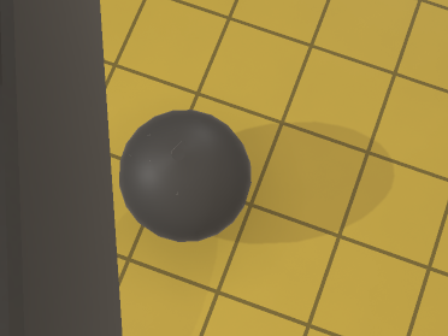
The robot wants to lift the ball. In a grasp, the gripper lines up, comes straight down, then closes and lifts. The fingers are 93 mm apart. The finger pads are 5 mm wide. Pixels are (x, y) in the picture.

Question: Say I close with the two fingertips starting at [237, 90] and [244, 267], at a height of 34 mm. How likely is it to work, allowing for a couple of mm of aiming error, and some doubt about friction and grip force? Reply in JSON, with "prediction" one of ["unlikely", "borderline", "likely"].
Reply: {"prediction": "unlikely"}
